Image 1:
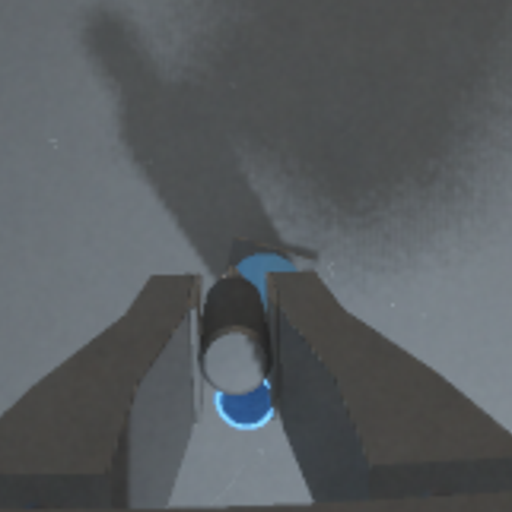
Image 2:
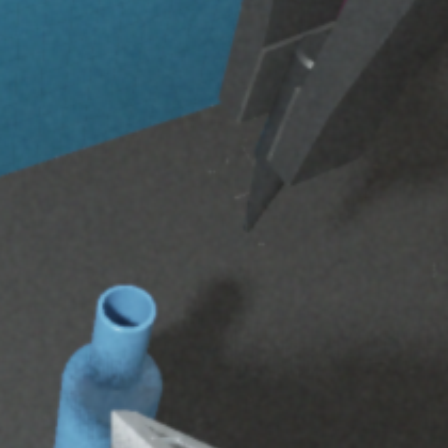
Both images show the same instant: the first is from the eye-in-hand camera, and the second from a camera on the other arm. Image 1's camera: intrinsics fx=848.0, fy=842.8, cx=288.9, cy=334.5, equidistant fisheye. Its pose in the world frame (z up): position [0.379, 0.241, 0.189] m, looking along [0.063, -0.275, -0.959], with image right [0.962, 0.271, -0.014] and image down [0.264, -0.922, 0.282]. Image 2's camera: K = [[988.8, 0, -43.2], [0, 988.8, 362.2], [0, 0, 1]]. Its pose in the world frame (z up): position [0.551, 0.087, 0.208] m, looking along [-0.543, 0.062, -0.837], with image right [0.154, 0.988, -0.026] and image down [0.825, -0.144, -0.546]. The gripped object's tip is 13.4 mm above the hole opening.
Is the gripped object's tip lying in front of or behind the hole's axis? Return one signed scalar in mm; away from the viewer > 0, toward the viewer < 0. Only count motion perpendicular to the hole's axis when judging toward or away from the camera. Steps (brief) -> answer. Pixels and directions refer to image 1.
Image 1: tip at (232, 270), hole at (245, 400)
Image 2: tip at (246, 229), hole at (127, 307)
Let g be the gap along the axis, d the offset away from image 1's camera, and s the offset to the right in image 1
s ≈ -11.4 mm
In image 1 it looks -31.1 mm out along the axis: 0.36 g + 0.93 d + 0.06 s = -31.1
In image 2 it looks 28.9 mm out along the axis: 0.6 g - 0.33 d - 0.73 s = 28.9
Solving: g = 13.4 mm, d = -37.9 mm
Final answer: -37.9
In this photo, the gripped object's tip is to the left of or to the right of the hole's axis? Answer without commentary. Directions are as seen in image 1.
left
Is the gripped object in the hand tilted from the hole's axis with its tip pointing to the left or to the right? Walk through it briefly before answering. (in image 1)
Tip at (232, 270)
50 mm back along its center line: (234, 328)
If it were straight, that would be at (212, 325)
The difference has a component of 22.5 px to the right
At about 5.28 px/mm, that's 22.5 / 5.28 = 4.3 mm
Its rear end leans asin(4.3 / 50) = 5° that way, so its tip points to the left
Final answer: left
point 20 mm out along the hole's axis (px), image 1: (240, 428)
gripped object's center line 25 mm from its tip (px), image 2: (270, 174)
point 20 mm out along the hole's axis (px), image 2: (135, 265)
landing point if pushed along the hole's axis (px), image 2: (237, 258)
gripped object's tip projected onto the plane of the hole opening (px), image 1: (236, 260)
